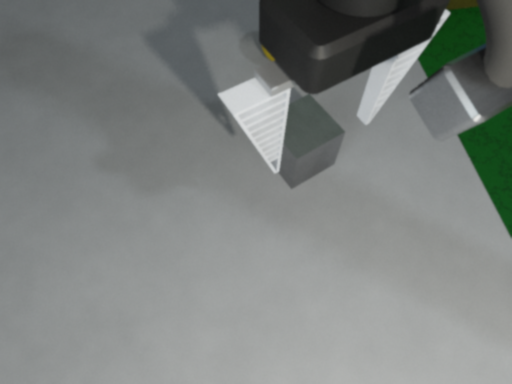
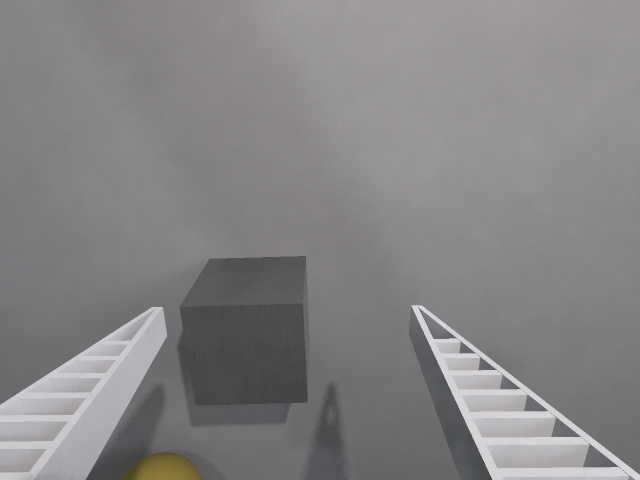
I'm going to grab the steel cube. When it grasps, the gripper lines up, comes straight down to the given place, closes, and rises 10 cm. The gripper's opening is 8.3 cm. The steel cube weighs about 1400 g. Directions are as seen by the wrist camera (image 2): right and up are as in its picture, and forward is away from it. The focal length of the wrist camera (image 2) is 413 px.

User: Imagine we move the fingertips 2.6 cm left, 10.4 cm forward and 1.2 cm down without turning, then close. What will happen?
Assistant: It's held firmly, and lifts cleanly.

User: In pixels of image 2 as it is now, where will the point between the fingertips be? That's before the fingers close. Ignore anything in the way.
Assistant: (257, 306)

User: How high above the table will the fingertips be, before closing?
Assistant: 0.8 cm
